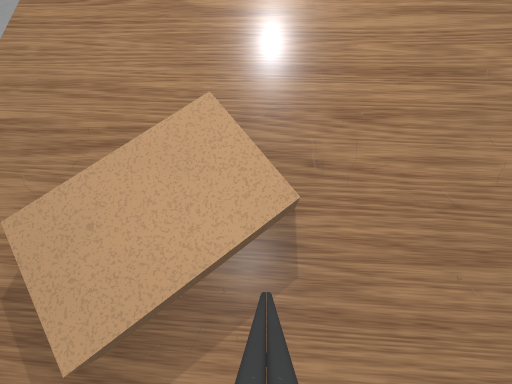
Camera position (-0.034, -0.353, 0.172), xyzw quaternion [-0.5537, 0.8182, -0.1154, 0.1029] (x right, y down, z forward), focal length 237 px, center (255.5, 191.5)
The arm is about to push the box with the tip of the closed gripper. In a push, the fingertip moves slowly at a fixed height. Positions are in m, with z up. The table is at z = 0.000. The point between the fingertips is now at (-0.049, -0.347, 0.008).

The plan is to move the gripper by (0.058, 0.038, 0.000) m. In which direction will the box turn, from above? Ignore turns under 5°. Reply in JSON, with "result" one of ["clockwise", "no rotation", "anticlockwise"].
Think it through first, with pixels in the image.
The push goes from (266, 294) to (184, 231).
In the image, it goes mostly left.
The center of mass is at (158, 214). Projected to the push's height, it's at (162, 216).
The push's line passes through the center of mass.
Pushing left, through the center of mass, slides it with almost no turn.
Answer: {"result": "no rotation"}
